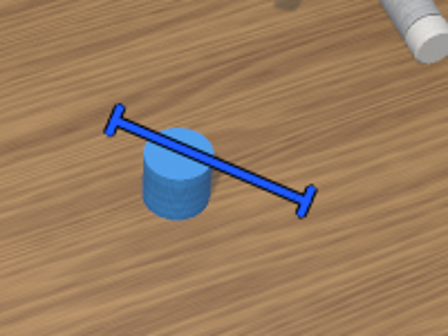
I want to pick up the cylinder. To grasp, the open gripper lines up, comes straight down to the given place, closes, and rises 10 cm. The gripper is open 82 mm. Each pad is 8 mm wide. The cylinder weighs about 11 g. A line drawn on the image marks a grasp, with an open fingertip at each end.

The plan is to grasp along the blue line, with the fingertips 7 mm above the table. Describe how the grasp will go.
A finger catches its edge, and pushes it aside.
